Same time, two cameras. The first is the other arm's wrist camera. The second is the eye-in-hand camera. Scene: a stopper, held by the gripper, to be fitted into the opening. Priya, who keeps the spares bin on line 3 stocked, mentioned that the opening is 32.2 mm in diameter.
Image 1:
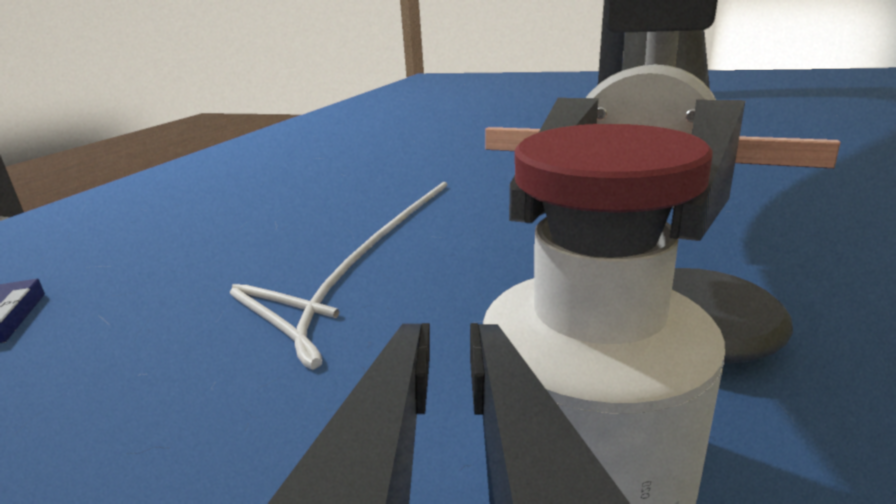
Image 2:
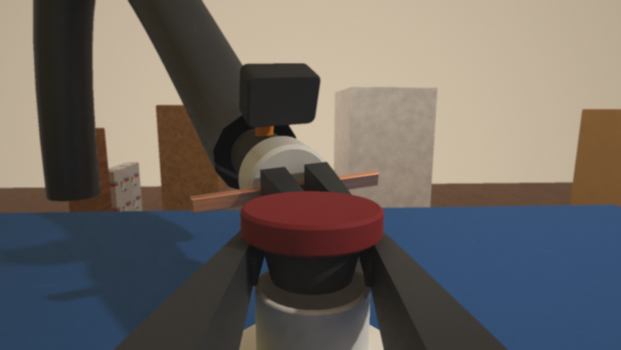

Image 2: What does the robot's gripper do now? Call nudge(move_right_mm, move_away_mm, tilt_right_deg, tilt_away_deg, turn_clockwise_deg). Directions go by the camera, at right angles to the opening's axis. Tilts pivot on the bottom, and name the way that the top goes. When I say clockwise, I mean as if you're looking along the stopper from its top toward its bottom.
nudge(0.3, -4.1, 0, -1, 0)
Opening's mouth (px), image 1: (604, 229)
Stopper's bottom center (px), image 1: (603, 234)
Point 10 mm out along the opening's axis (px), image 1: (607, 193)
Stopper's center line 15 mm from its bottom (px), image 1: (607, 177)
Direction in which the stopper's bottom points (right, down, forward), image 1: [0.06, 0.90, 0.43]
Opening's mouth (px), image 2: (312, 282)
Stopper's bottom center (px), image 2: (311, 275)
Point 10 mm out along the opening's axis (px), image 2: (312, 251)
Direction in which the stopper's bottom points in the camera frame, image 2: [-0.01, 0.99, 0.16]
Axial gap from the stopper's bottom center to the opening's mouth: 0.3 mm
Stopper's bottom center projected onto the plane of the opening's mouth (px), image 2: (311, 276)
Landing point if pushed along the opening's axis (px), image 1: (603, 236)
